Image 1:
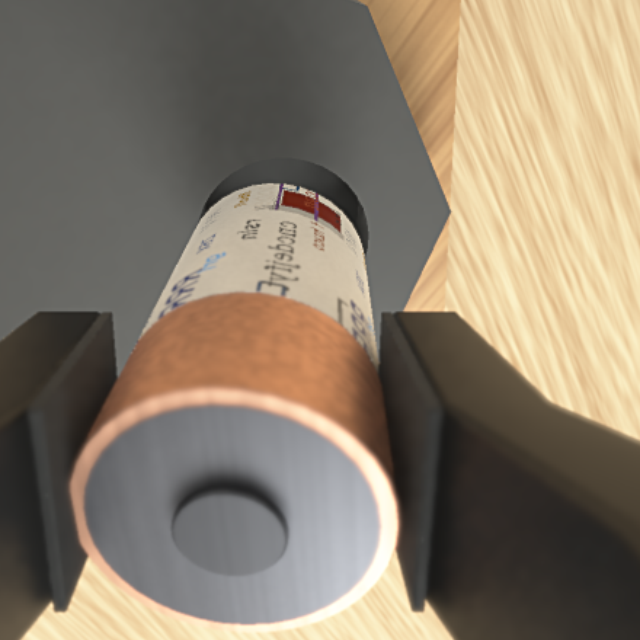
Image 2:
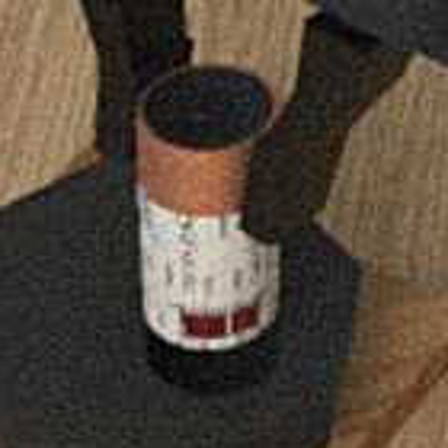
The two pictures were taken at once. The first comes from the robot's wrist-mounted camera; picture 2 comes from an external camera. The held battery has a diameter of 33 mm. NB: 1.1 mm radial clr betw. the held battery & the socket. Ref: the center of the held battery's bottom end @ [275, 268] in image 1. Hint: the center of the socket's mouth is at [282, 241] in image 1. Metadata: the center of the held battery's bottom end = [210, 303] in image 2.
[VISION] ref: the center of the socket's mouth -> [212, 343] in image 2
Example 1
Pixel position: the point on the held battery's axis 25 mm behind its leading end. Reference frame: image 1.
[263, 338]
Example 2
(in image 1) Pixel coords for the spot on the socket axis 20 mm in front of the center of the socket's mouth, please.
[284, 288]
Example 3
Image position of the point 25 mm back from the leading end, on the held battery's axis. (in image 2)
[209, 227]
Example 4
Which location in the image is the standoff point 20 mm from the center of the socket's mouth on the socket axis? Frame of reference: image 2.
[214, 288]
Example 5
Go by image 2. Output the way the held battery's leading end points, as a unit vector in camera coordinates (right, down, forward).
[0.13, 0.61, 0.78]
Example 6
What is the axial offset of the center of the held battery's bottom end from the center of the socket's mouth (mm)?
13.2
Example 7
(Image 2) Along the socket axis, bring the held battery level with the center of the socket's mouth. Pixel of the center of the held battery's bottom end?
[208, 339]
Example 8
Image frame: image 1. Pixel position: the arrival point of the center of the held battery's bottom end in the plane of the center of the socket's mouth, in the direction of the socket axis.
[275, 239]
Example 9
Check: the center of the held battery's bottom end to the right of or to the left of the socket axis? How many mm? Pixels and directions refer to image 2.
0.9 mm left
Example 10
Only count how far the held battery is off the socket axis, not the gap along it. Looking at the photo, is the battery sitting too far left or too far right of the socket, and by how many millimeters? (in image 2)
Too far left, 0.9 mm
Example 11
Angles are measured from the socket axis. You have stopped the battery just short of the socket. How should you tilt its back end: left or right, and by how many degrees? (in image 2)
Right, 2°
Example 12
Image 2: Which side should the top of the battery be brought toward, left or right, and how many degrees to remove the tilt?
Right, 2°
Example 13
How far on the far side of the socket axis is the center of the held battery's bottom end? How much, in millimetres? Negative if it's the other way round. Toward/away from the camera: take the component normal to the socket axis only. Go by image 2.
1.2
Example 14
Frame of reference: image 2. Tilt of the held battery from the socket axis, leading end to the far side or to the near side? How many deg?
4° to the near side
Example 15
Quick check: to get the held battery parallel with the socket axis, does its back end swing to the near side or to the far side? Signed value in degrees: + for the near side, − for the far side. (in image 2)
4
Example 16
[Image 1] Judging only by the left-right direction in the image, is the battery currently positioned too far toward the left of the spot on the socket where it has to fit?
Yes
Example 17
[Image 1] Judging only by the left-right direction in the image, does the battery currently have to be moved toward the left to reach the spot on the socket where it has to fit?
No
